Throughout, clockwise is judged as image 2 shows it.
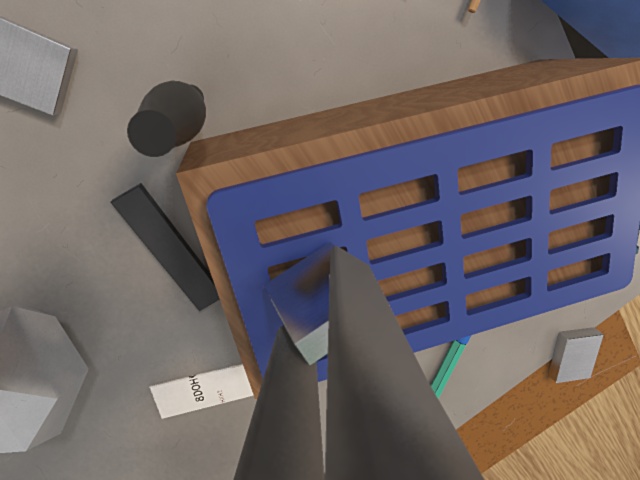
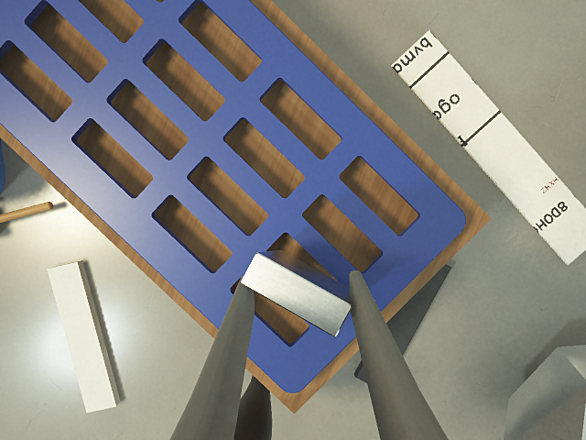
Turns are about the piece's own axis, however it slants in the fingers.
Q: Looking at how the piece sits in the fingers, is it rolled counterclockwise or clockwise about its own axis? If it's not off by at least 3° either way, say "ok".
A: Clockwise
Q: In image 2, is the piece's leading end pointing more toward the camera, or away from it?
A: Away
